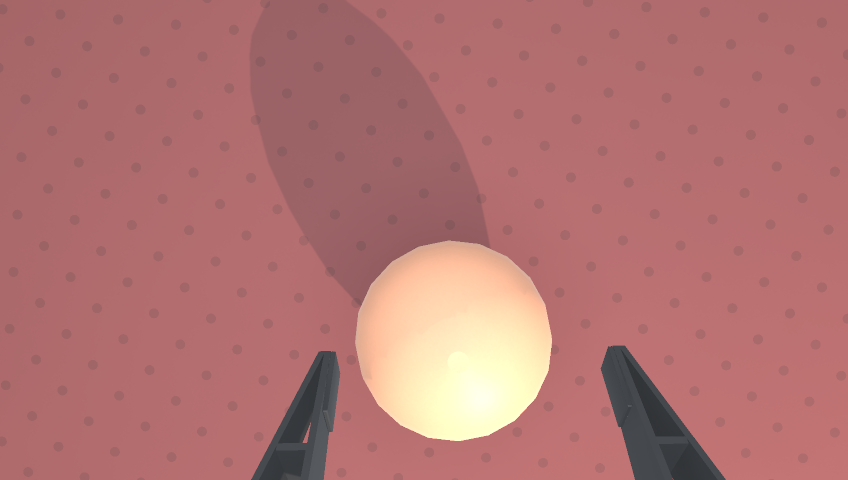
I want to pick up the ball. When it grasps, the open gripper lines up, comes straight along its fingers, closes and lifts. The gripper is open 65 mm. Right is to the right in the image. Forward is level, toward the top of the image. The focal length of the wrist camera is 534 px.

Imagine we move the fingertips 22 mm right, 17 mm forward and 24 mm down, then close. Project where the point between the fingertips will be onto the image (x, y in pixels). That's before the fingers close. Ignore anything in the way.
(541, 281)

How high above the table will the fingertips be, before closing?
55 mm

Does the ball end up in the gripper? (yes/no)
no

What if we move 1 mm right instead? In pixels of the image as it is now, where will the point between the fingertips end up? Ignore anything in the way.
(473, 359)

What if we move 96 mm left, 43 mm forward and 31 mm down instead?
(146, 193)
